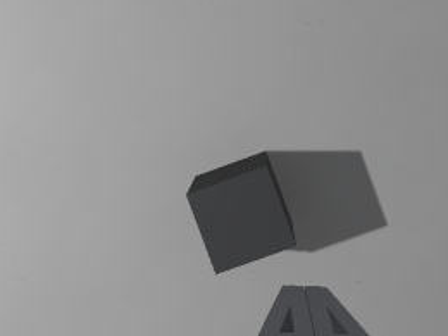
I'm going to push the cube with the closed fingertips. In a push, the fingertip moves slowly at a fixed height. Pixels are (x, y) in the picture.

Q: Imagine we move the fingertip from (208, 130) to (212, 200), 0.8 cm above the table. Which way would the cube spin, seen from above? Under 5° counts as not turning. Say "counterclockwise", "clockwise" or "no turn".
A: counterclockwise
